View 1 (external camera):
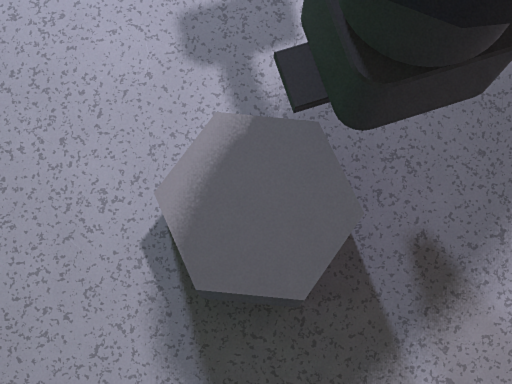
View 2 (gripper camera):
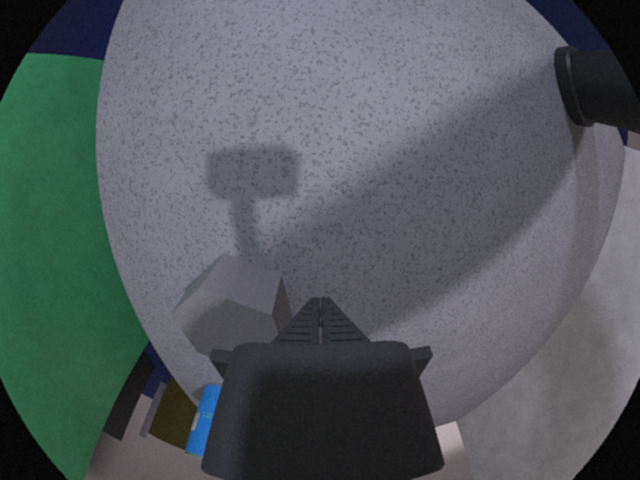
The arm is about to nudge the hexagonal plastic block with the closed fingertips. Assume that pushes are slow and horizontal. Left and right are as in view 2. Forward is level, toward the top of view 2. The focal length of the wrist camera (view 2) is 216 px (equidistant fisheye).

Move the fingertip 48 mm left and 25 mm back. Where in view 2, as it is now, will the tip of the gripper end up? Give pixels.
(247, 326)

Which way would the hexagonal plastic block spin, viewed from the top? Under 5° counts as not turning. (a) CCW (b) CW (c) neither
c
